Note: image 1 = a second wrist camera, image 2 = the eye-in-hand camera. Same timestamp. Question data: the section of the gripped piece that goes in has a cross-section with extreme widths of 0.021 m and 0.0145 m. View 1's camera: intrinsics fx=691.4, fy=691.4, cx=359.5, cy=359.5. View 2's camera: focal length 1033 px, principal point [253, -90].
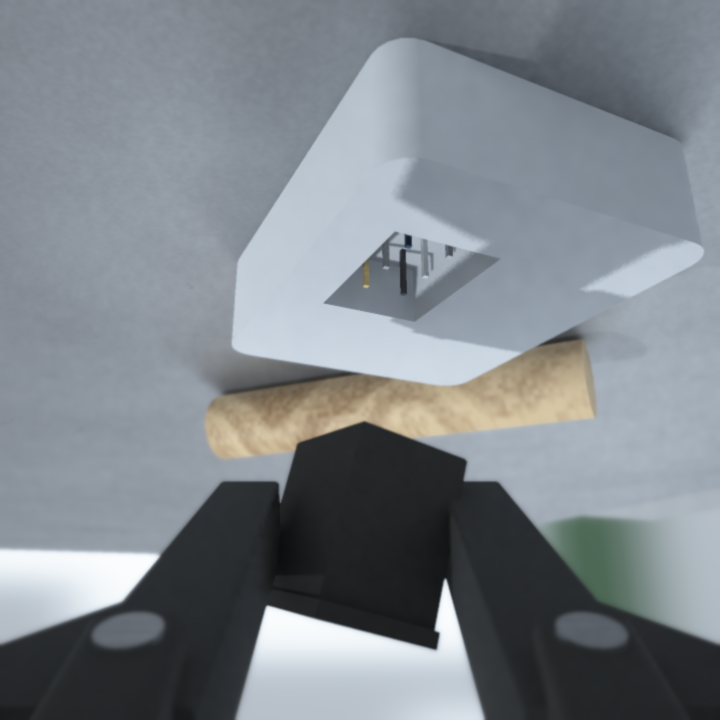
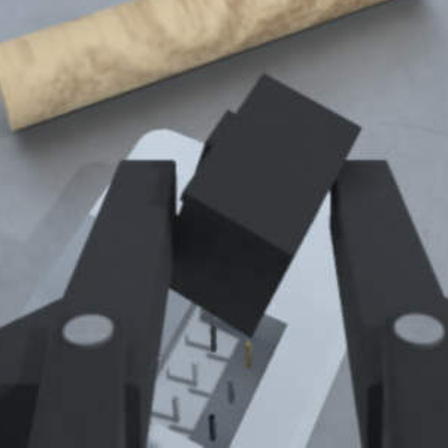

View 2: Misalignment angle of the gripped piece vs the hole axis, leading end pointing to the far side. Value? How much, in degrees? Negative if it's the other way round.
+1

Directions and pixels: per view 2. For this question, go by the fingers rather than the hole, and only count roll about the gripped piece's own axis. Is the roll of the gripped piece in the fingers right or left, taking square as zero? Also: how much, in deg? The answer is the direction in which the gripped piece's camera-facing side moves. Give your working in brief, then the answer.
Across its leading end, its midline runs from [192, 223] to [283, 277]
Square in the fingers, that would run from [186, 243] to [288, 256]
So it's rolled about 26° left
=> Left, 26°

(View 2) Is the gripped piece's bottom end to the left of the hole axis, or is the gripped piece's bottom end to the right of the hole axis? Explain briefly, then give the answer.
Leading end at [238, 249], hole at [212, 365]
Gap along the axis ≈ 21.1 mm
Pushed straight in, it lands at [239, 326]
Its miss has a component of 28.8 px right
Scale that way ≈ 6.7 px/mm
Offset = 28.8 / 6.7 = 4.3 mm
=> Right

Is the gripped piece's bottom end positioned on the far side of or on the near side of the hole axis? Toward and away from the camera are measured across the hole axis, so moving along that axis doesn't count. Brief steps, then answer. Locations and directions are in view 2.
View 2: leading end at [238, 249], hole at [212, 365]
View 1: leading end at [376, 449], hole at [406, 282]
Let g be the gap along the axis, d the offset away from view 2's camera, and s the offset to the right in view 2
s ≈ 4.3 mm
In view 2 it looks 14.3 mm out along the axis: 0.44 g + 0.9 d - 0.03 s = 14.3
In view 1 it looks 21.4 mm out along the axis: 0.89 g + 0.45 d - 0.01 s = 21.4
Solving: g = 21.2 mm, d = 5.6 mm
=> Far side

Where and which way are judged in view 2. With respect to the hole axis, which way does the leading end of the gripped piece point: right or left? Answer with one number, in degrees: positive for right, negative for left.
-14

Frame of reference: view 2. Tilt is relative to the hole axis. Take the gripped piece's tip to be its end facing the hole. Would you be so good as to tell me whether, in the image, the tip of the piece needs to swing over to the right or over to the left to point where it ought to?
It needs to swing 14° over to the right.

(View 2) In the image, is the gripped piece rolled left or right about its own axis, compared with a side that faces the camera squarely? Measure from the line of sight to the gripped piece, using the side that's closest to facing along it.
Left
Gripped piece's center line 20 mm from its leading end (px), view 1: [338, 608]
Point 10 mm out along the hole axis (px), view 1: [408, 352]
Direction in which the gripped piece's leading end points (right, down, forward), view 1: [0.24, -0.91, 0.35]
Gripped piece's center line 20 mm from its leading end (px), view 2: [273, 165]
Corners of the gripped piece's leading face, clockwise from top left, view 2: [226, 171], [313, 221], [250, 339], [155, 281]
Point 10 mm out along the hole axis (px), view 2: [210, 331]
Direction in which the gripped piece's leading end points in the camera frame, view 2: [-0.24, 0.74, 0.63]
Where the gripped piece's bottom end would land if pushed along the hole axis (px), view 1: [375, 302]

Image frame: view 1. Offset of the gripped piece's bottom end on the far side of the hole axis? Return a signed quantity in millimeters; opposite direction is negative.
+5.8

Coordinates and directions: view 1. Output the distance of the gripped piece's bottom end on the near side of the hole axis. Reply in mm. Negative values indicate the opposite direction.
-5.8
